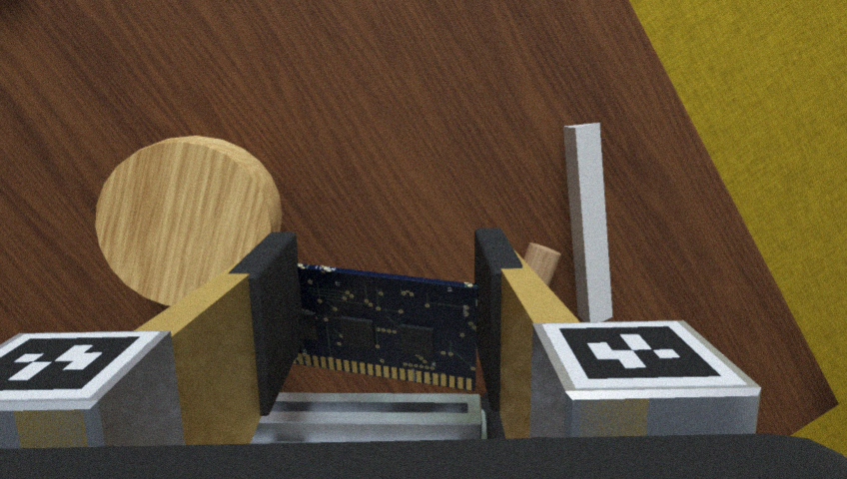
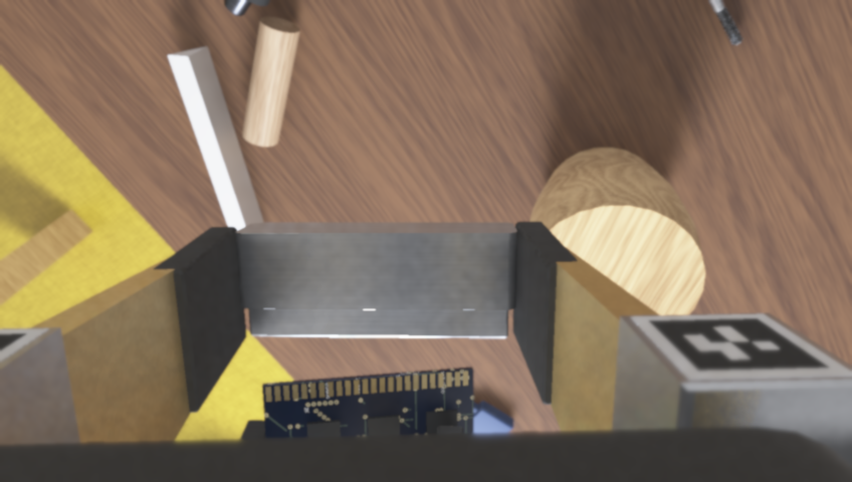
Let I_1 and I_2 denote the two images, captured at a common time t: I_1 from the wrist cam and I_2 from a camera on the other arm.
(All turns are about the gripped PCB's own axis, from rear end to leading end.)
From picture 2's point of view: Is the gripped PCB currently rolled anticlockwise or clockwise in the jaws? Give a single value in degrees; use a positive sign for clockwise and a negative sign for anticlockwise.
-14

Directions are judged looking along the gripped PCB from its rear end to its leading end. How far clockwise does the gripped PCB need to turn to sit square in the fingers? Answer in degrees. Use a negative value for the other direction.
-14

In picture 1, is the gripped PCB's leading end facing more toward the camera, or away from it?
away

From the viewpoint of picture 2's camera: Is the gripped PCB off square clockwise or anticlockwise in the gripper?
anticlockwise
